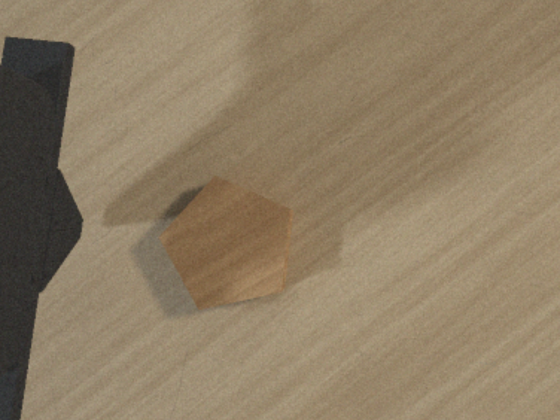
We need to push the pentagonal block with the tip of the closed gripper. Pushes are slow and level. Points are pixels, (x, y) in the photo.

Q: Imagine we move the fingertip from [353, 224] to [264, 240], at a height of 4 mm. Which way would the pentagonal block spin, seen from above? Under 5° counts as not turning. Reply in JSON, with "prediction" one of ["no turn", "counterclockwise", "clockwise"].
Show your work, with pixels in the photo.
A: In the photo, it goes mostly left.
The center of mass is at [232, 243].
The push's line passes through the center of mass.
Pushing left, through the center of mass, slides it with almost no turn.
Answer: {"prediction": "no turn"}
